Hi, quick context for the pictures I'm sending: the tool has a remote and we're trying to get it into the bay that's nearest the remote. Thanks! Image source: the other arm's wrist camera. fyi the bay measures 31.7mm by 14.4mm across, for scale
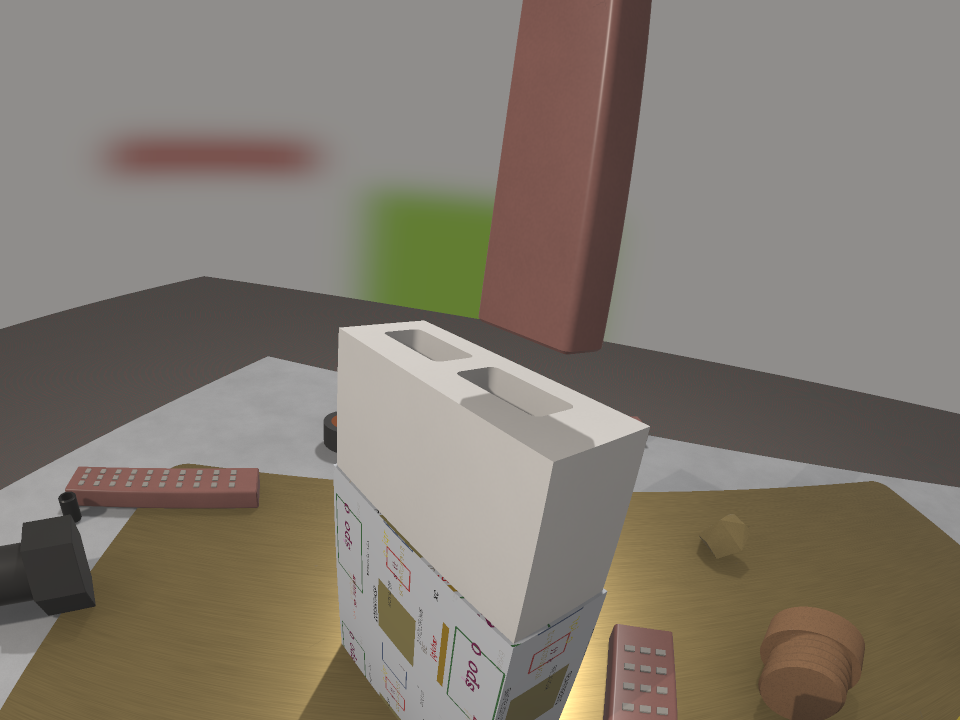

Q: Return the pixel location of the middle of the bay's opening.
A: (512, 389)
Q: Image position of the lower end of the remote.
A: (536, 335)
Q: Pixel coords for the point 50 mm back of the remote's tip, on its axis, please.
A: (568, 125)
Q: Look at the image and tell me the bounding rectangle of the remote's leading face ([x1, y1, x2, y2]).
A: [479, 319, 599, 354]
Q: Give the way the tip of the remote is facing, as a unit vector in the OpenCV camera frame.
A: [-0.13, 0.95, 0.28]
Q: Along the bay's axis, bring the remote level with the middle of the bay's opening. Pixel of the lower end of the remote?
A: (527, 396)
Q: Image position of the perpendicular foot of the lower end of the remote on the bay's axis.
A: (521, 328)
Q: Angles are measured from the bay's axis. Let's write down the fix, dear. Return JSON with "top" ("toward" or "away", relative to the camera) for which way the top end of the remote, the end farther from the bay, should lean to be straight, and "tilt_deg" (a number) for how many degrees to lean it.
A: {"top": "toward", "tilt_deg": 2}
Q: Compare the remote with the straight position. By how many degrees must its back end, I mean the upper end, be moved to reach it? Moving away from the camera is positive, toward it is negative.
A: -2°
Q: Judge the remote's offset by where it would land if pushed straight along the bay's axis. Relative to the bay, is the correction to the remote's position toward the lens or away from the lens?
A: Away from the lens
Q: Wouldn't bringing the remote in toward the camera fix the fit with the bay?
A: No
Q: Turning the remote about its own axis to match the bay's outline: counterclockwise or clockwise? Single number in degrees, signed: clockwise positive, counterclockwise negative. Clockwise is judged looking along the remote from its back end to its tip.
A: 0
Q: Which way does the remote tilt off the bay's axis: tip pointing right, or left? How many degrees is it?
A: left, 1°
